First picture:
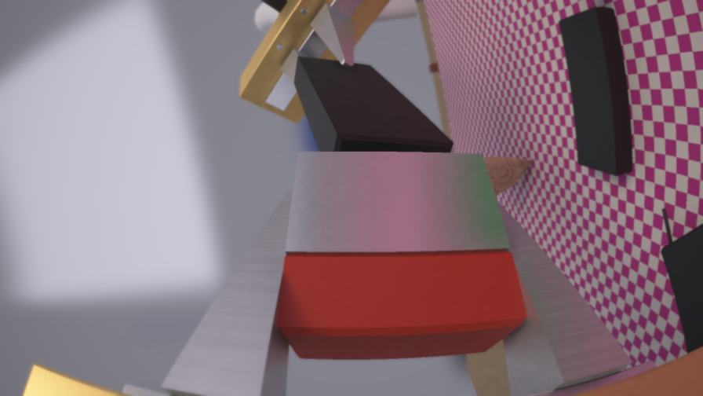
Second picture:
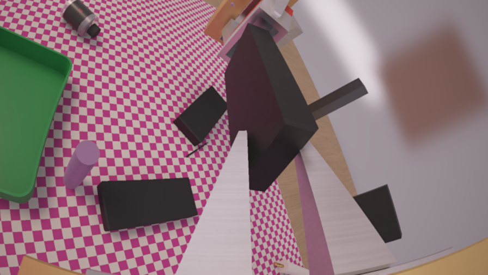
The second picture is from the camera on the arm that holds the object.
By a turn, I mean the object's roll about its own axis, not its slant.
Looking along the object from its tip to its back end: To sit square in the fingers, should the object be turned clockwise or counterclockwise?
clockwise

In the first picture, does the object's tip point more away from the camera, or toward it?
toward

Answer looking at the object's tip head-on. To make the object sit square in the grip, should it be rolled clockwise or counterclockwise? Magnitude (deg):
clockwise, 24°
